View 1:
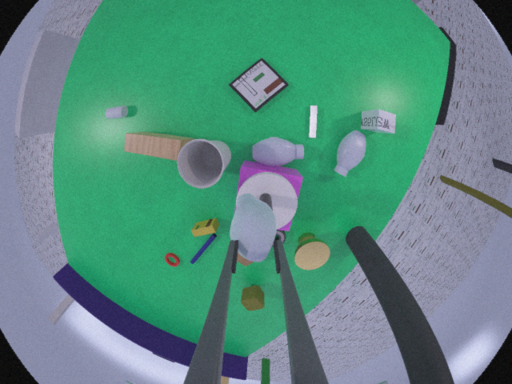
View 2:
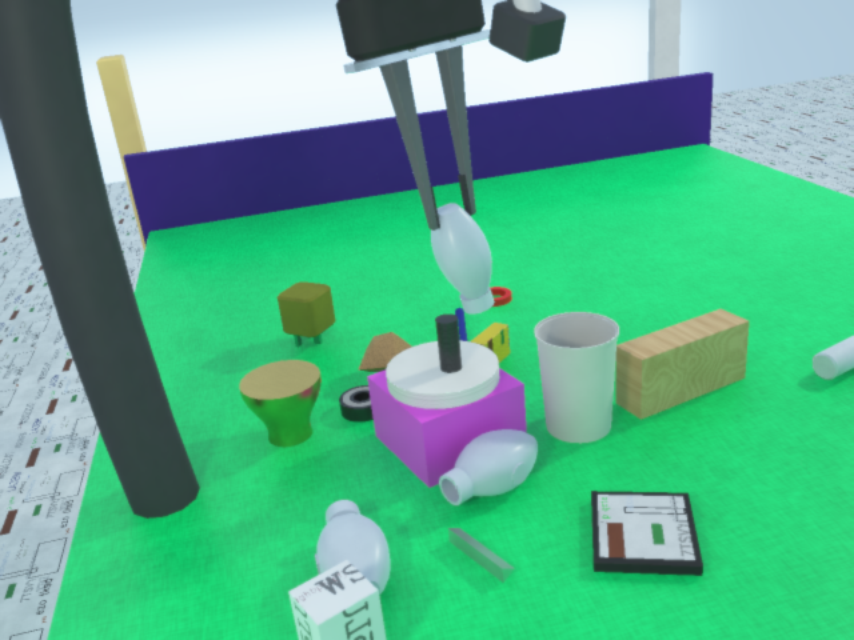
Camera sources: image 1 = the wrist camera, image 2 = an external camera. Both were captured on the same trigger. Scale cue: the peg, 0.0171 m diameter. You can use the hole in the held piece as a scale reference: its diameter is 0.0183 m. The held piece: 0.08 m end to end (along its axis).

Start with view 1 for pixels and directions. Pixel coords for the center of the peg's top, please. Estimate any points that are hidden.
x=265, y=211
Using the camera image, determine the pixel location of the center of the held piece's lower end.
x=246, y=202
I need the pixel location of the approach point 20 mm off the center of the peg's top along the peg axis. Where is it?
x=265, y=219
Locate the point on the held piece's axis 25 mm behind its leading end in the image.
x=249, y=214
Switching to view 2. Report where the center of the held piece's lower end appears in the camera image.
x=479, y=306
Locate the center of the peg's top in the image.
x=446, y=318
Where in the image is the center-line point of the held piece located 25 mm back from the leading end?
x=469, y=277
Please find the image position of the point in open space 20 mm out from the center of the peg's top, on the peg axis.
x=444, y=294
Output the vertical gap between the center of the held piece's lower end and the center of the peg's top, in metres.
0.006
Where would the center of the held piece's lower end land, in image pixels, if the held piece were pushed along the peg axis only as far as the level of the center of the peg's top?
x=479, y=313
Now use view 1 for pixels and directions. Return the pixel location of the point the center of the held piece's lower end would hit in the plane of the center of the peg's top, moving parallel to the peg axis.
x=247, y=200
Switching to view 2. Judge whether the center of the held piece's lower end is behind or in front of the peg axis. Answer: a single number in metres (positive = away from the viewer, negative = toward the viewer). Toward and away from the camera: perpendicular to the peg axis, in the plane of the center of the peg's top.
0.003
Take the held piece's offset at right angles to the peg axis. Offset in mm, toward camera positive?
-3 mm
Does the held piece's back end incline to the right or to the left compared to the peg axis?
Left
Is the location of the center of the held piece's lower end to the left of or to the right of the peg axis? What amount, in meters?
0.025 m right
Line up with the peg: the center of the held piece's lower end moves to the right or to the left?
Left
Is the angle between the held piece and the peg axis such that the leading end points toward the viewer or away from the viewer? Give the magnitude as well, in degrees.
2.5° away
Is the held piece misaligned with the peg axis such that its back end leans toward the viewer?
Yes
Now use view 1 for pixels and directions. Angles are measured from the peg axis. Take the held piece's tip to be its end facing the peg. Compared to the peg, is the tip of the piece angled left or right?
Left.
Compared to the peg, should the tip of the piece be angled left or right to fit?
Right.
